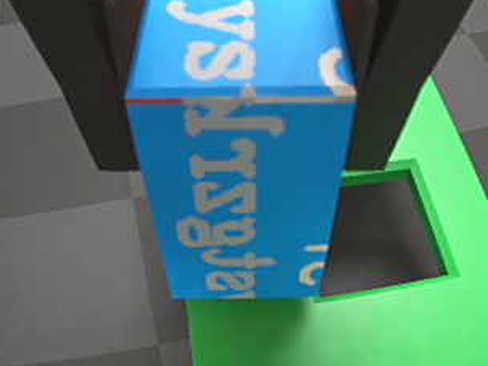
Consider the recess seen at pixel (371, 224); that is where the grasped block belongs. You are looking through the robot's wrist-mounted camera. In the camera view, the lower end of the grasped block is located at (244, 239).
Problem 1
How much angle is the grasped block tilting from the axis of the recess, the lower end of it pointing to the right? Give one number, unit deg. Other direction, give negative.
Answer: 3
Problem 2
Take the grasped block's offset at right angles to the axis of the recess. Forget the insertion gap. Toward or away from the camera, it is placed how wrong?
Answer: Too much toward the camera
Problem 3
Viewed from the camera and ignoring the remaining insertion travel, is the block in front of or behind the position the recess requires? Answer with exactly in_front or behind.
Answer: in_front
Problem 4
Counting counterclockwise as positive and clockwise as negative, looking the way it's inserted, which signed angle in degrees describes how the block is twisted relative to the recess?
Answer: -8°
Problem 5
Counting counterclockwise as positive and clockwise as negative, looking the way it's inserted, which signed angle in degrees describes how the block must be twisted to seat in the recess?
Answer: 8°
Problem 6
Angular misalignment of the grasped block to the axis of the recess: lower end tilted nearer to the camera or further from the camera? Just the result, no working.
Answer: Nearer
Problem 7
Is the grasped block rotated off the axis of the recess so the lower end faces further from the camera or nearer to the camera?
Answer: Nearer
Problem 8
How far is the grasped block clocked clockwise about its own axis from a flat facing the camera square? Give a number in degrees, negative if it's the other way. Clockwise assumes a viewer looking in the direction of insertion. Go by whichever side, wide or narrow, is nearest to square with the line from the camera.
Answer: 1
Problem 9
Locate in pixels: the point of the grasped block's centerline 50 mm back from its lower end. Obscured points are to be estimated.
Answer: (240, 36)
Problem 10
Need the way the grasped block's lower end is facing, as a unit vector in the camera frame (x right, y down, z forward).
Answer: [0.02, 0.71, 0.71]
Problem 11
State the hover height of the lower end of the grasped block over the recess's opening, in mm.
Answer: 3 mm
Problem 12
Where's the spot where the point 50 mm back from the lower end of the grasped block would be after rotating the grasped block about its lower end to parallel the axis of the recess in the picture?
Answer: (253, 50)
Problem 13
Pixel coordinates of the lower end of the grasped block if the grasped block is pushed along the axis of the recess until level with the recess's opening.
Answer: (244, 246)
